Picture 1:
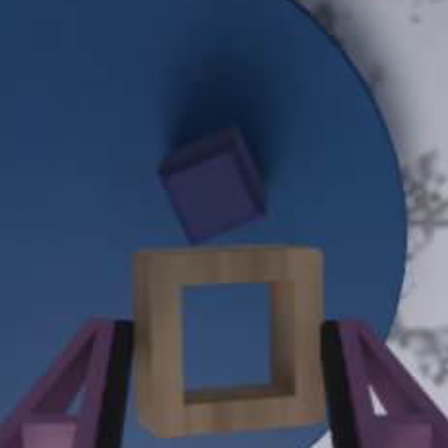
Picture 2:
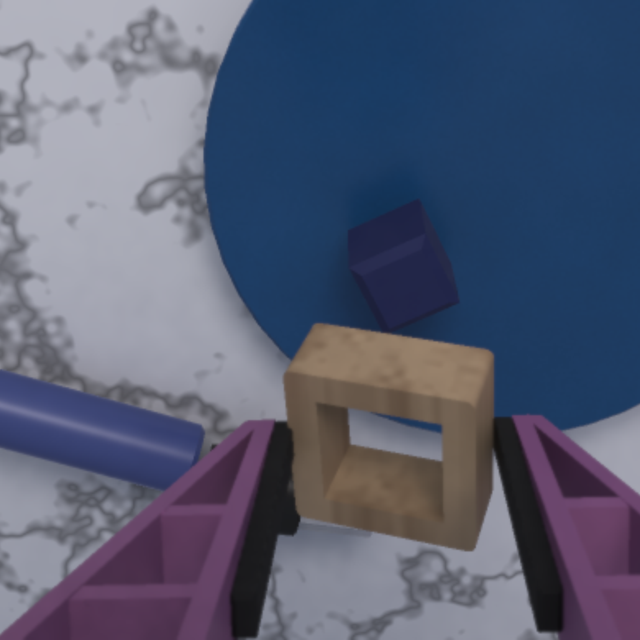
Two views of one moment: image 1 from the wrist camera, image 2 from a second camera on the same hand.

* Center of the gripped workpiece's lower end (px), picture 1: (216, 331)
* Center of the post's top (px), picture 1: (211, 194)
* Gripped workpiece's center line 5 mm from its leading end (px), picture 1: (227, 336)
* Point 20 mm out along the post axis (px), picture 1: (205, 220)
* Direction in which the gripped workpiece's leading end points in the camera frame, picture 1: [-0.31, -0.09, 0.95]
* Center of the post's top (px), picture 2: (405, 289)
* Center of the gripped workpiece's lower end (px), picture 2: (404, 408)
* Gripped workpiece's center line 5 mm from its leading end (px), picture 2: (392, 435)
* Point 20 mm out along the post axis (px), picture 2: (412, 348)
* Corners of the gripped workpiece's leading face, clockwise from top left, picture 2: (312, 320), (494, 348), (493, 494), (324, 461)
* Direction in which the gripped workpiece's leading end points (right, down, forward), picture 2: [0.29, -0.45, 0.85]
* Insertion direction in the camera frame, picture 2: [-0.05, -0.32, 0.95]
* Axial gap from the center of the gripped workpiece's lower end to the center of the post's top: 50.0 mm
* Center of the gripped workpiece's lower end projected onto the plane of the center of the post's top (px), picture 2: (387, 244)
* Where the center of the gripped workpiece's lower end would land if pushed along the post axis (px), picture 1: (228, 243)
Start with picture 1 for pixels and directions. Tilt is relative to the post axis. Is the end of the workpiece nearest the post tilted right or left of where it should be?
left
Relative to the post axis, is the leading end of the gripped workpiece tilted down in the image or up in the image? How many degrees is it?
Down, 9°
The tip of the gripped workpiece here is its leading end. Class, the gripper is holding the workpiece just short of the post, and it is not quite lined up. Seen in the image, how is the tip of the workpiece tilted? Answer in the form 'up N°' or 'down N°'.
down 9°
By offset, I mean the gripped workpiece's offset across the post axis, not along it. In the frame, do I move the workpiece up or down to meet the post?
up
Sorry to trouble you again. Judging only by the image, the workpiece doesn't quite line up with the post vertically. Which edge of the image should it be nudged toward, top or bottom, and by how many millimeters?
Top, 8.3 mm
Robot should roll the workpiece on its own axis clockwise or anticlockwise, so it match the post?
anticlockwise
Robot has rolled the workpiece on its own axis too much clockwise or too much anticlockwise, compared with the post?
clockwise
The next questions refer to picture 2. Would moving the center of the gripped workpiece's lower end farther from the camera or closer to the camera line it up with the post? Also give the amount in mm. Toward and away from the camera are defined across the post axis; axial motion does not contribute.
Farther, 8.5 mm
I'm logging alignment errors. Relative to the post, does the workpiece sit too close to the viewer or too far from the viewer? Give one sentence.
It sits too close to the viewer.
